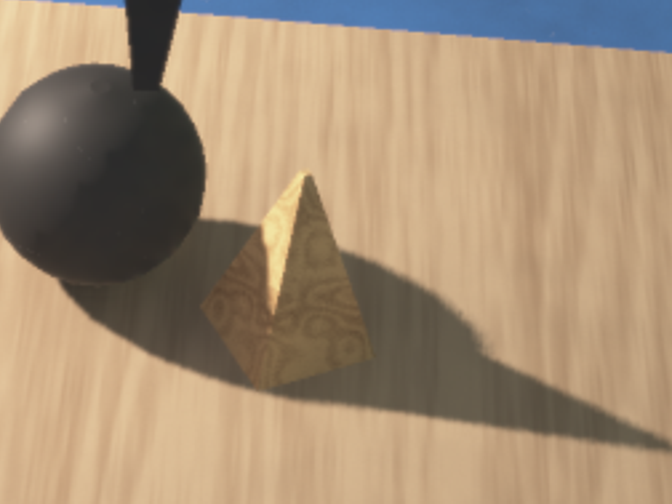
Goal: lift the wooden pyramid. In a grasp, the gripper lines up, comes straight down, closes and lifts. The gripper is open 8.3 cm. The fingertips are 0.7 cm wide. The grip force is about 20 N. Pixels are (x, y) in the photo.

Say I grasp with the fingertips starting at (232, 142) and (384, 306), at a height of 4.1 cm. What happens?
It's held firmly, and lifts cleanly.
